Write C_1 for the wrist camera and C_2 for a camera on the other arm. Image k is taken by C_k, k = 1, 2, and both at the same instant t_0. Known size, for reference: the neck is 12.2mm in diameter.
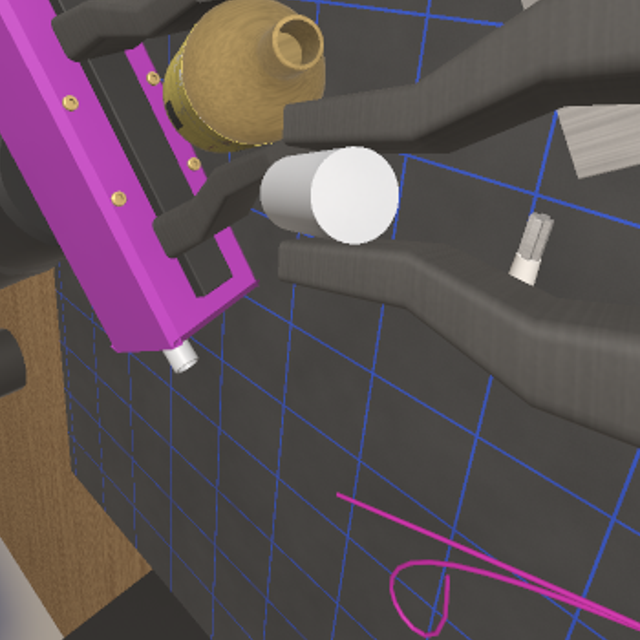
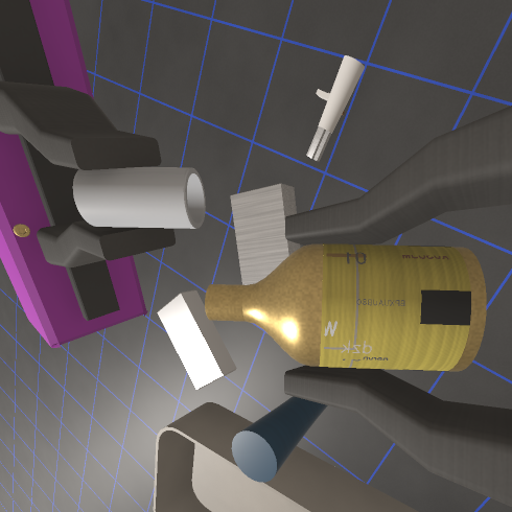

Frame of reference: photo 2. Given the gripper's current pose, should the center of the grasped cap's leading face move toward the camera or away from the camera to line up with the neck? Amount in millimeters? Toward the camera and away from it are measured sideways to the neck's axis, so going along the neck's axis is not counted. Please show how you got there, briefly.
Photo 2: leading end at (196, 199), neck at (210, 302)
Photo 1: leading end at (296, 193), neck at (298, 42)
Let g be the gap along the axis, d the offset away from photo 2's camera, and s the offset downward in photo 2
s ≈ -31.5 mm
In photo 2 it looks 4.7 mm out along the axis: 0.95 g - 0.31 d - 0.04 s = 4.7
In photo 1 it looks -18.3 mm out along the axis: 0.41 g + 0.86 d + 0.3 s = -18.3
Solving: g = 0.2 mm, d = -10.4 mm
=> 10.4 mm away

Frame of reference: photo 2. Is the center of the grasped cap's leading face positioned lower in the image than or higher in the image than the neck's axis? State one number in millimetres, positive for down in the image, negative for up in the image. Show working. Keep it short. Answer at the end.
Leading end at (196, 199), neck at (210, 302)
Gap along the axis ≈ 0.1 mm
Pushed straight on, it lands at (196, 199)
Its miss has a component of 102.4 px up in the image
Scale that way ≈ 3.25 px/mm
Offset = 102.4 / 3.25 = 31.5 mm
=> -31.5
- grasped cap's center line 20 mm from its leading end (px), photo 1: (332, 194)
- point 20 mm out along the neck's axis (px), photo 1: (335, 17)
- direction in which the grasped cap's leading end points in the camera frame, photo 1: [-0.36, -0.02, 0.93]
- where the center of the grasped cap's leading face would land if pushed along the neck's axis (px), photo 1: (296, 193)

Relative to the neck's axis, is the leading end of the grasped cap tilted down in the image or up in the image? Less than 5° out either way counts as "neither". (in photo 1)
neither

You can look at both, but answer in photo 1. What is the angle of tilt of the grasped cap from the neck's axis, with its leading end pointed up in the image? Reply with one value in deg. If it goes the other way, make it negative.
0
